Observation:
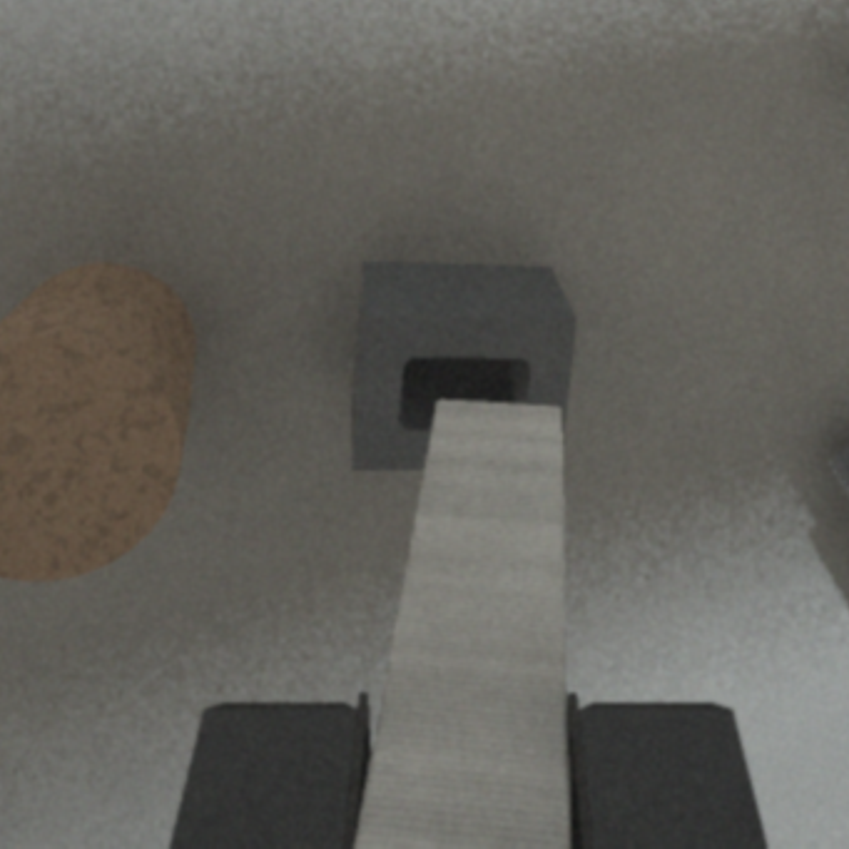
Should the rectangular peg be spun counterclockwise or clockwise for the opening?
Clockwise
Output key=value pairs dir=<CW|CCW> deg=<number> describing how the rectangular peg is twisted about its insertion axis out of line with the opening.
dir=CCW deg=6
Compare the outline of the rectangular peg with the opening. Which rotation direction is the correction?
Clockwise
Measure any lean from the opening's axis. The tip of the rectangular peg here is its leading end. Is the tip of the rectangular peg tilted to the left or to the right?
The tip is tilted to the right.
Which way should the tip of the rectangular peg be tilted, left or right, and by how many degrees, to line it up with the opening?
Left, 13 degrees
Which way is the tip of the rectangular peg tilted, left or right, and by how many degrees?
Right, 13 degrees
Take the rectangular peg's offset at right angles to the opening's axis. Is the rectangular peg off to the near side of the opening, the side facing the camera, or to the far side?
near
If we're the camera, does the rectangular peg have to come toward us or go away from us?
away from us
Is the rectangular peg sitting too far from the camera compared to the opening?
No
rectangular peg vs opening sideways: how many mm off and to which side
3.0 mm, right
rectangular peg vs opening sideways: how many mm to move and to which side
3.0 mm, left
